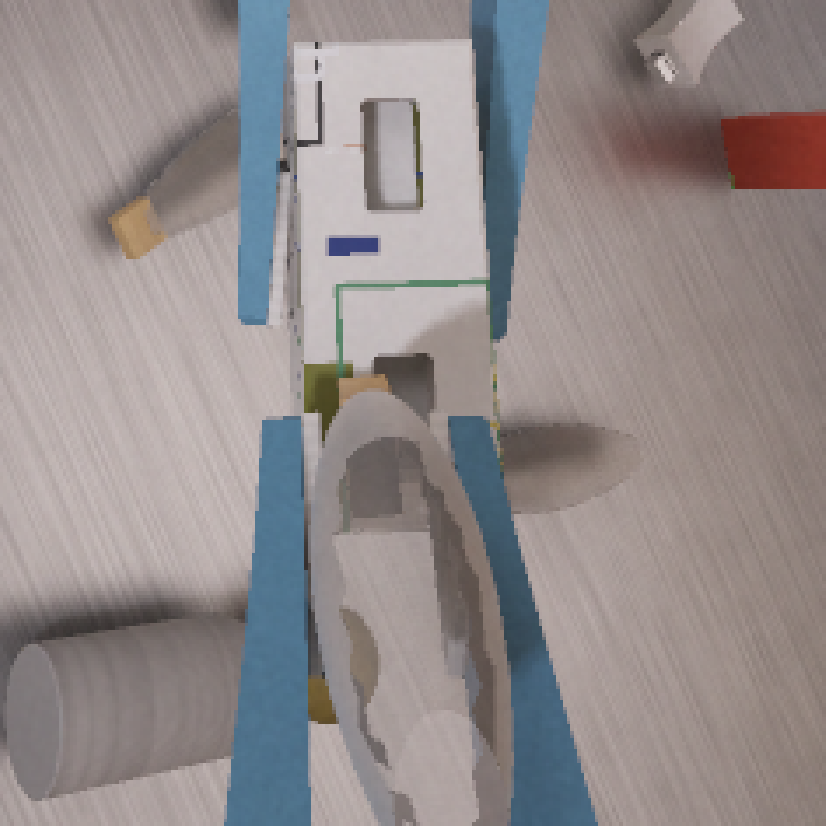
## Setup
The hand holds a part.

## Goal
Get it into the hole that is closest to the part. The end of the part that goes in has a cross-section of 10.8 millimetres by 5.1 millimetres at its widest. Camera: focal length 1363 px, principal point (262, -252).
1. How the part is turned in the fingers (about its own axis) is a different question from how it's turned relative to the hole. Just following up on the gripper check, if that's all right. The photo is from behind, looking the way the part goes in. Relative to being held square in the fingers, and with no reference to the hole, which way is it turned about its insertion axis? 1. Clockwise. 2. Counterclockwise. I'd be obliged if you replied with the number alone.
2
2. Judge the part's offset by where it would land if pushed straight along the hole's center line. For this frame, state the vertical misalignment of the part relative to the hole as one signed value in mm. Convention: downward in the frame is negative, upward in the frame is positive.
-1 mm
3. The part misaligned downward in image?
Yes
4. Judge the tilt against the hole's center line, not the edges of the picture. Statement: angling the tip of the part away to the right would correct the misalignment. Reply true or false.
false
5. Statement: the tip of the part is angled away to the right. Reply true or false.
true
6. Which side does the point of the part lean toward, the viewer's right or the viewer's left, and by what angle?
The viewer's right, 2°
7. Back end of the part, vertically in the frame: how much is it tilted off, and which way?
5°, down
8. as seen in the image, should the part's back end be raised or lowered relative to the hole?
it should be raised.
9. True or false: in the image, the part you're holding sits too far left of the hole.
True
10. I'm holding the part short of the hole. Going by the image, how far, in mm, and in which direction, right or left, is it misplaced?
4 mm, left
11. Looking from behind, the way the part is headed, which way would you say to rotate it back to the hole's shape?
Clockwise.
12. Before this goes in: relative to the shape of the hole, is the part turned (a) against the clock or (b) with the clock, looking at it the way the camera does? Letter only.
a
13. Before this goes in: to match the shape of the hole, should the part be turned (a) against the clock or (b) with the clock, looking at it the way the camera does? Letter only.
b
